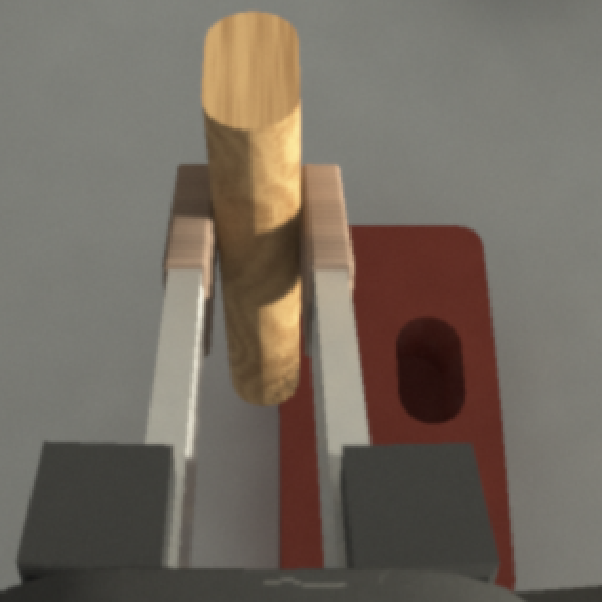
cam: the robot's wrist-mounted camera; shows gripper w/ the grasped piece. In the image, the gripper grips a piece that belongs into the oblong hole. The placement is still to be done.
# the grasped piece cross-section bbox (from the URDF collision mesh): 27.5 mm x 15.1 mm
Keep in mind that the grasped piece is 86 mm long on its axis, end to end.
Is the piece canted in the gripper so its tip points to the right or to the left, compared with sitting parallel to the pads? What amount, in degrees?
1.9° right

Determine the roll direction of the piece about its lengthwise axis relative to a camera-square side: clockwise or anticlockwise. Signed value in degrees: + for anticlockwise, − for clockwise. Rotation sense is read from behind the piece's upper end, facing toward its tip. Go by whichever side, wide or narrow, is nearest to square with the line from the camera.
-2.4

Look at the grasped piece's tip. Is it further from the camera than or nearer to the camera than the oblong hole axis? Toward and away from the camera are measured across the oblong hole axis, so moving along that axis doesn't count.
Nearer

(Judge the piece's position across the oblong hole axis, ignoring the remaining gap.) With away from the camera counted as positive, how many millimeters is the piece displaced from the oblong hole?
-18.2 mm

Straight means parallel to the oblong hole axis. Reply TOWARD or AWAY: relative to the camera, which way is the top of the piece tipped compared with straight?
AWAY

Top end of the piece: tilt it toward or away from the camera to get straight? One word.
toward

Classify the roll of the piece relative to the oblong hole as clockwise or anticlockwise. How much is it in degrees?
0.0°

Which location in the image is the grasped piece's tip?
x=264, y=352

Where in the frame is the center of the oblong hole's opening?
x=430, y=369

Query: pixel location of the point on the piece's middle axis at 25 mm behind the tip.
x=261, y=289

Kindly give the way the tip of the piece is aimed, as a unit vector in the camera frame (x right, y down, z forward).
[0.03, 0.63, 0.78]

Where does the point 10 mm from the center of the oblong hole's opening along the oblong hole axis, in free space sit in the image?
x=437, y=354

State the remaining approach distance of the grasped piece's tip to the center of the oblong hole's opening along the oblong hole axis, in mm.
30.1 mm

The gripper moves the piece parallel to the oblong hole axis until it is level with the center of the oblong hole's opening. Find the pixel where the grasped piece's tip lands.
x=263, y=396

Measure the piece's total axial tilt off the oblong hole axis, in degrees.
9.2
